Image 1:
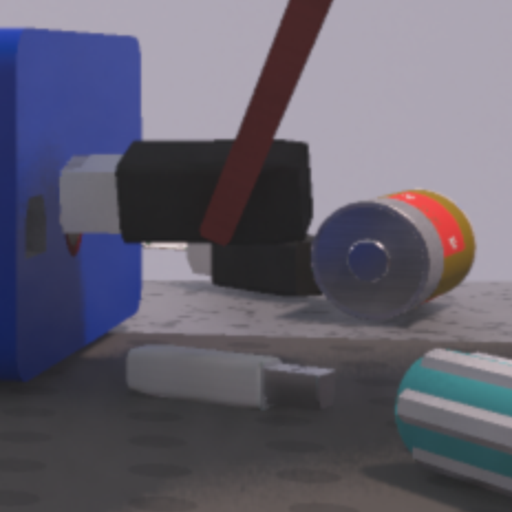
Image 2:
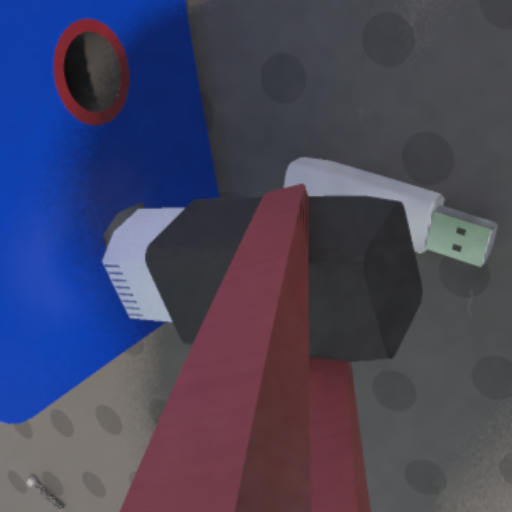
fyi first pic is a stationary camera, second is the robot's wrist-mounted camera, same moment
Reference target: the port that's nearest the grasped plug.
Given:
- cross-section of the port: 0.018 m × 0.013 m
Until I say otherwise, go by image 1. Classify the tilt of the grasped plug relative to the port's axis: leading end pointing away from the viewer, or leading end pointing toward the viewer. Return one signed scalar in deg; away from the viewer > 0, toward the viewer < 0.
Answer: 1.0

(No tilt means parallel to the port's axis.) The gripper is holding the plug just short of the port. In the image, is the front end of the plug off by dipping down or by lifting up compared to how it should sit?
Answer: down

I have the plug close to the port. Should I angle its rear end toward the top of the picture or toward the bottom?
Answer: Bottom

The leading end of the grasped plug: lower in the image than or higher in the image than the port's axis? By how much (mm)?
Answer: 7.6 mm higher

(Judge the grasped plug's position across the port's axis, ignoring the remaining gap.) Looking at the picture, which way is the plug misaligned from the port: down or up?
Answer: Up

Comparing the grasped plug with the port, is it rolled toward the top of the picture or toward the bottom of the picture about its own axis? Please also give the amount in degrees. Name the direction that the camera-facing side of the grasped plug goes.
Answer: 14.8 degrees down

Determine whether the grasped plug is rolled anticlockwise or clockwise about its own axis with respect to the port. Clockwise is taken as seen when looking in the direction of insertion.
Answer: anticlockwise
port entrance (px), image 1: (35, 225)
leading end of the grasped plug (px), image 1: (68, 191)
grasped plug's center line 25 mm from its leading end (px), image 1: (183, 191)
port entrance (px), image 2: (132, 255)
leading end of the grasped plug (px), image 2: (135, 269)
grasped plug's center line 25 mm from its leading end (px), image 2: (248, 273)
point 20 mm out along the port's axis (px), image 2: (214, 254)
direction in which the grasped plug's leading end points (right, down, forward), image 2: [-0.91, -0.04, 0.42]
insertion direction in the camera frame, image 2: [-0.92, -0.01, 0.40]
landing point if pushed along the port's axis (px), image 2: (107, 269)
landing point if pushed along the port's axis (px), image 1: (35, 190)

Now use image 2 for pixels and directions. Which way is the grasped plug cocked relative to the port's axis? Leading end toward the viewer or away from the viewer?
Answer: away
